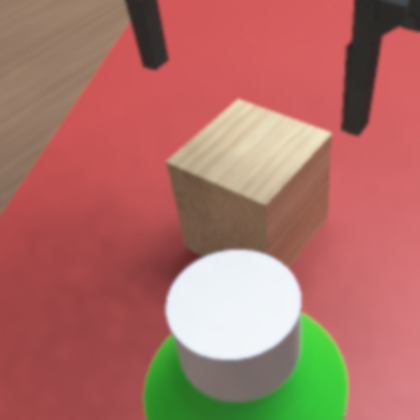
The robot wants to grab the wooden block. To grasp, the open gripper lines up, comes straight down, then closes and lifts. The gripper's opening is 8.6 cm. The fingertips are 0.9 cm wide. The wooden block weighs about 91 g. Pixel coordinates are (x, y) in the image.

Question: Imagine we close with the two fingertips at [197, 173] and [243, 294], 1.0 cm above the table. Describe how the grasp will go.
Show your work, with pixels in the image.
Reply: Way in: clear.
The fingers overlap it by 4.5 cm from their tips.
They meet a corner or a slope.
That's too steep for friction to hold.
Answer: It slips out as the fingers close.
